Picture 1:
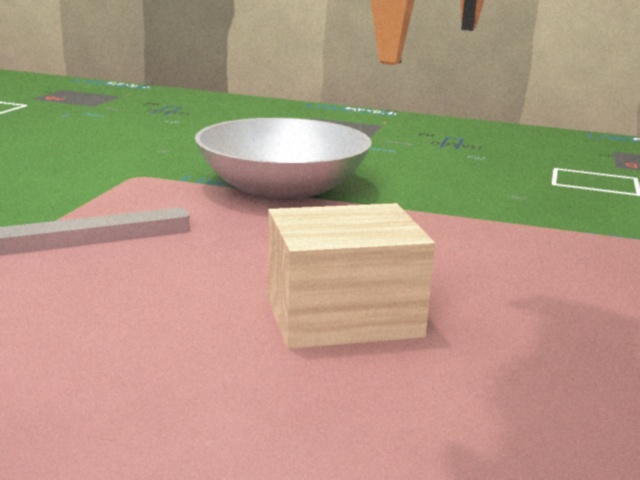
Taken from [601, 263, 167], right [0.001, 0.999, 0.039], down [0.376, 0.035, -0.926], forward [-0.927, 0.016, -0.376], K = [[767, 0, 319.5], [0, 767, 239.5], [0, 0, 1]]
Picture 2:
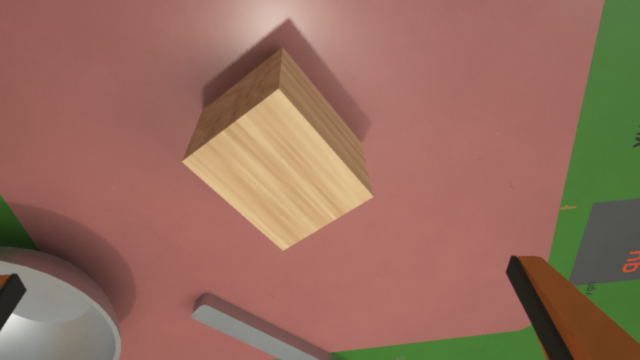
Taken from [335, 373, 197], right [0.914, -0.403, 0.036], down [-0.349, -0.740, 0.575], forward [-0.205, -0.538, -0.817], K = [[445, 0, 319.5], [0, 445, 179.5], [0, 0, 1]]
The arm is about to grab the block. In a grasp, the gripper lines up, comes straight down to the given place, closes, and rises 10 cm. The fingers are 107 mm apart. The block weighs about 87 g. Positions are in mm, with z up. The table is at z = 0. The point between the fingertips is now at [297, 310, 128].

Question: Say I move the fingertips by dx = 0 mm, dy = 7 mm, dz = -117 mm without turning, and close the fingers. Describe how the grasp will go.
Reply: It slips out as the fingers close.

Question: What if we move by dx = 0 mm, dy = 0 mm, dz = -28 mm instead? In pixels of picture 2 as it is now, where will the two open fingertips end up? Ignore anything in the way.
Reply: [75, 202] and [469, 189]
